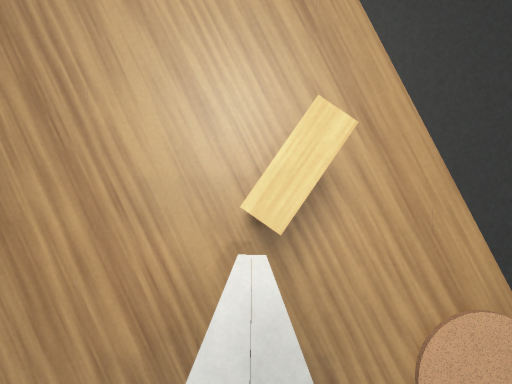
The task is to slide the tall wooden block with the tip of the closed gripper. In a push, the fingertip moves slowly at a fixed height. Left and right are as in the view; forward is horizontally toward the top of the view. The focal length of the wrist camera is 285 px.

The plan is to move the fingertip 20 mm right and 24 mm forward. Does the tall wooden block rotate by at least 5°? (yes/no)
yes

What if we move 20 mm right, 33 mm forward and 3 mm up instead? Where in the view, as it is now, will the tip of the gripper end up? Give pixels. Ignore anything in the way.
[293, 197]

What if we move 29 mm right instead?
[311, 265]

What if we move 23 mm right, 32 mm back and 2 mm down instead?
[299, 331]

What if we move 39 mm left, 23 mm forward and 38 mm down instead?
[189, 214]
